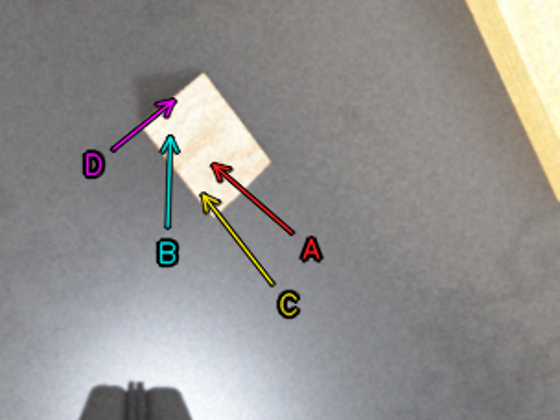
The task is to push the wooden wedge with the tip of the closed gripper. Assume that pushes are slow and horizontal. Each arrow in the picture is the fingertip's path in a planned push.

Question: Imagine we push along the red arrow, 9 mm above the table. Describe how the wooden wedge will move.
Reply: It slides along with almost no turn.
